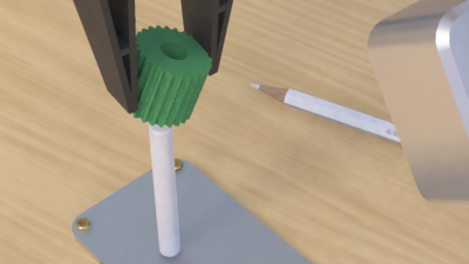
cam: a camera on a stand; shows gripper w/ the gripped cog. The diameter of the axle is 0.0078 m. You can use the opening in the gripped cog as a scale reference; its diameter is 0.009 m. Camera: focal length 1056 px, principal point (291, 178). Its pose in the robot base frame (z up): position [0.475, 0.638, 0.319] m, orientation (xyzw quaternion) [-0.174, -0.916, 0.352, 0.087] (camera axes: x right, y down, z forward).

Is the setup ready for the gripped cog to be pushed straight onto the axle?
Not yet. Tilt the gripped cog's rear end 20 degrees to the left and 4 degrees nearer to the camera, pivoting on its lower end. Move the gripped cog 1.2 mm to the right. Then guide it straight on.
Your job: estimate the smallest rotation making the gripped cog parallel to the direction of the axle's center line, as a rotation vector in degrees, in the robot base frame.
[2, 20, 0]
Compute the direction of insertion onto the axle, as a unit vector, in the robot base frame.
[0.00, 0.00, -1.00]
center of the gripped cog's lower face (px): (154, 101)
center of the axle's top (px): (160, 125)
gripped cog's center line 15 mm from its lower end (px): (168, 65)
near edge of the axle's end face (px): (160, 131)
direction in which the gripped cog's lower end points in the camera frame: [-0.36, 0.70, 0.61]
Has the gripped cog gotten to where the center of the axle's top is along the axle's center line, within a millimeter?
no
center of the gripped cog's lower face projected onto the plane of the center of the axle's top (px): (156, 125)
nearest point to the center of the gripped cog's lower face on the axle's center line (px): (158, 100)
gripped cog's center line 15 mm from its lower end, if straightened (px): (151, 66)
